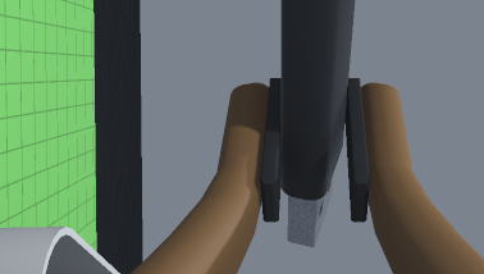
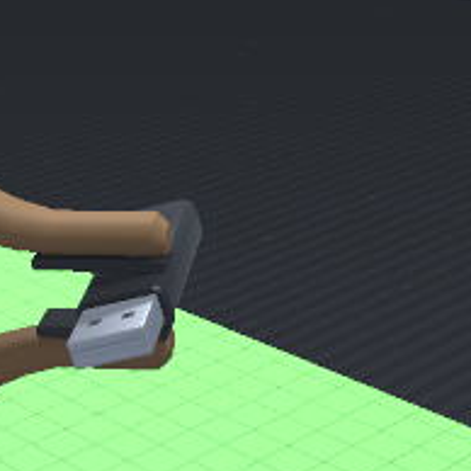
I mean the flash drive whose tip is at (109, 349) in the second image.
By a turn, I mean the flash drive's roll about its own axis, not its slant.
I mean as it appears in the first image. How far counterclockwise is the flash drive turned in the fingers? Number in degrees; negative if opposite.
-15
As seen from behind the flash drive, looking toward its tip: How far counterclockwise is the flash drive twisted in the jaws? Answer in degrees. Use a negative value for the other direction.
-15
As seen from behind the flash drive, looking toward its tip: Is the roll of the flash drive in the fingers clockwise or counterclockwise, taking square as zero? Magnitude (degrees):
clockwise, 15°
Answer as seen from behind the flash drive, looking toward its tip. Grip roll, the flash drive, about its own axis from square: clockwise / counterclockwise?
clockwise
